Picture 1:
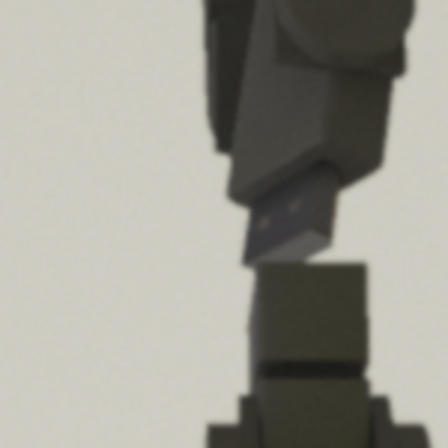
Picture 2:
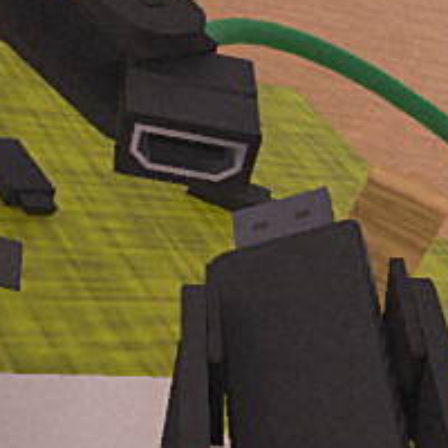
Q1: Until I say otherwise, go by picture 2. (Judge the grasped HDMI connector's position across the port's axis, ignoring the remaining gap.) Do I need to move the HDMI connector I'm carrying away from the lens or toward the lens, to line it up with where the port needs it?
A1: I need to move it toward the lens.
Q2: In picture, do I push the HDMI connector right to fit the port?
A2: No
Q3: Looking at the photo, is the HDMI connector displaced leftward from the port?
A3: No
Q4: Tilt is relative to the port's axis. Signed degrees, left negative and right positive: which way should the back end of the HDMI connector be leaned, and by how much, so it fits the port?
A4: -2.3°
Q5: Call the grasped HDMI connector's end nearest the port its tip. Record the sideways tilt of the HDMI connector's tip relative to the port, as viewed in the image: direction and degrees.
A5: Left, 2.3°
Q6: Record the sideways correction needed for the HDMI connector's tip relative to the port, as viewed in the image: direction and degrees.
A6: Right, 2.3°
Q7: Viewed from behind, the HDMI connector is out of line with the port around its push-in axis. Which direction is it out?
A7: Counterclockwise
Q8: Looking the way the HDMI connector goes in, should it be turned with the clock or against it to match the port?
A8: With it
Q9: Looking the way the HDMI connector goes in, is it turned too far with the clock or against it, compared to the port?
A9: Against it
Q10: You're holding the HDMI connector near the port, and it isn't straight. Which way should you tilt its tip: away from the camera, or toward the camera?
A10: away
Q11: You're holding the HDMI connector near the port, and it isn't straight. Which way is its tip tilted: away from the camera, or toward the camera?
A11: toward
